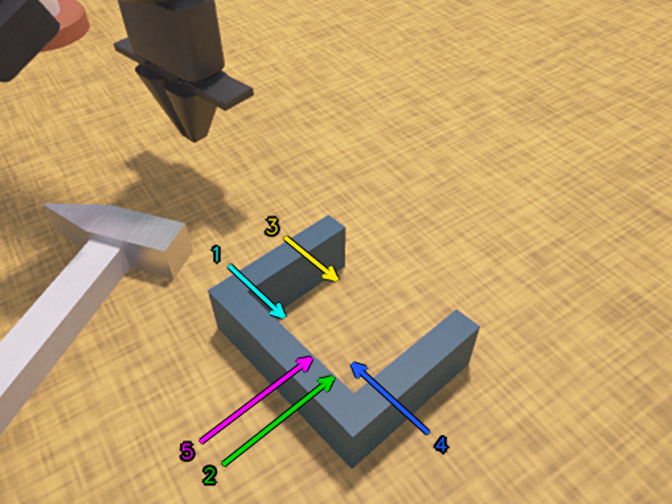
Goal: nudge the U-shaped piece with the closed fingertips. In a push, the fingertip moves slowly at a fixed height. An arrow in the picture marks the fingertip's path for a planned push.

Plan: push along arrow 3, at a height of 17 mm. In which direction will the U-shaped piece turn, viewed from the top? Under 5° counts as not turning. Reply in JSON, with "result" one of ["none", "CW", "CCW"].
{"result": "CW"}
